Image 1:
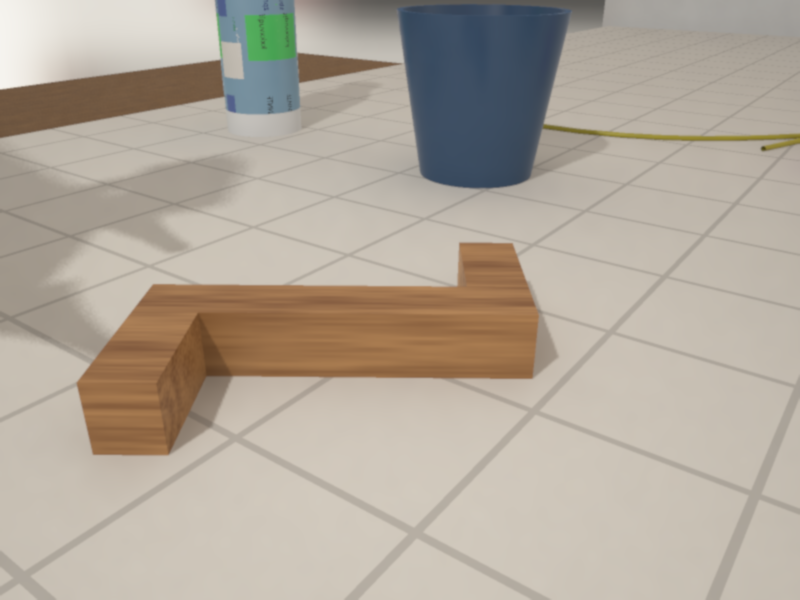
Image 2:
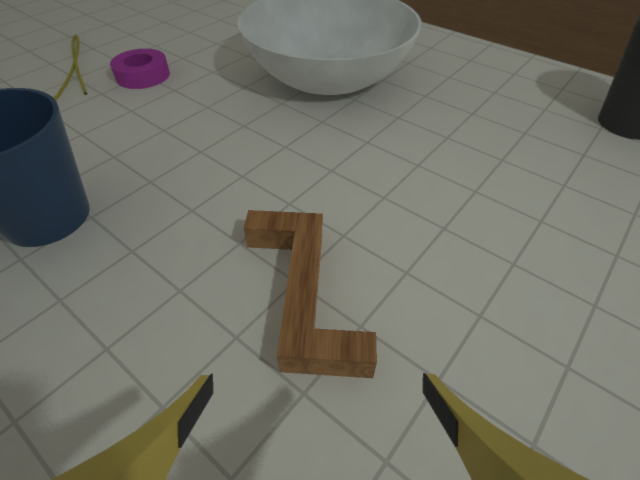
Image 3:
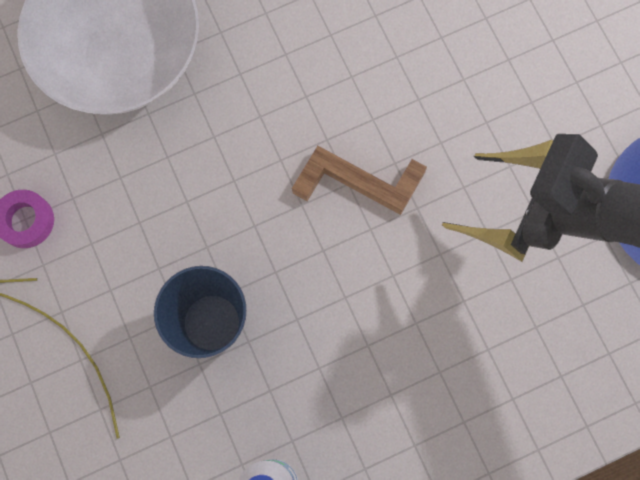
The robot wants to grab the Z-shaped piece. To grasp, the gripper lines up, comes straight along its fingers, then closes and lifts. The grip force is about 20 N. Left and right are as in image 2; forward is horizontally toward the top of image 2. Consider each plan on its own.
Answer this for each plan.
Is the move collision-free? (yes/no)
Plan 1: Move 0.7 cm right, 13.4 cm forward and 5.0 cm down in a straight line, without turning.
yes
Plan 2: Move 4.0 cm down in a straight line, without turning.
yes
